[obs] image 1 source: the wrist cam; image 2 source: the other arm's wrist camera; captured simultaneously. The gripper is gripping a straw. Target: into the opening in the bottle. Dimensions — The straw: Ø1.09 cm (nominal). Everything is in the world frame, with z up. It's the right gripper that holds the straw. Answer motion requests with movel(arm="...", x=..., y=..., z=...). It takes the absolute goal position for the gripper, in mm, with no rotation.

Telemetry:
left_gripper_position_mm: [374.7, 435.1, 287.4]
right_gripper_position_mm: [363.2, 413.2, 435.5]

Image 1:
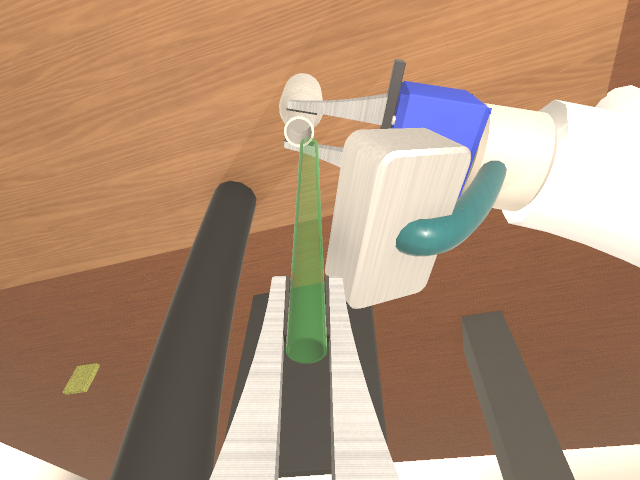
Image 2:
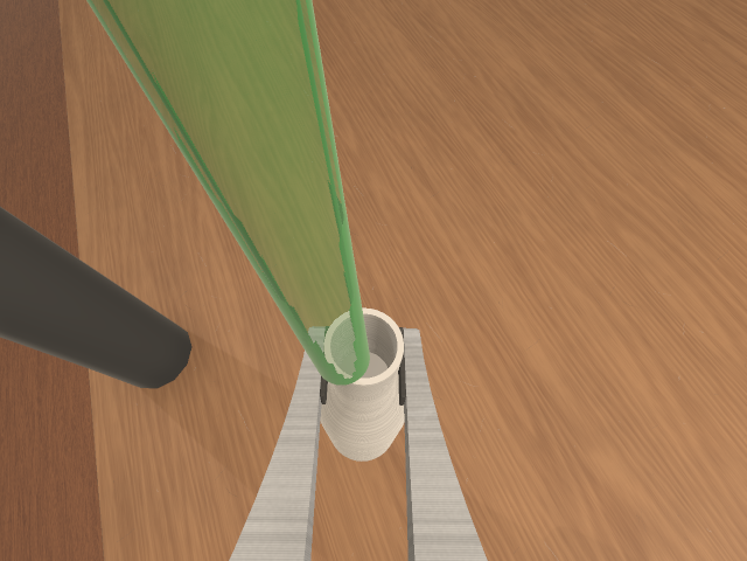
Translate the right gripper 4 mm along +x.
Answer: movel(arm="right", x=367.2, y=413.2, z=435.5)
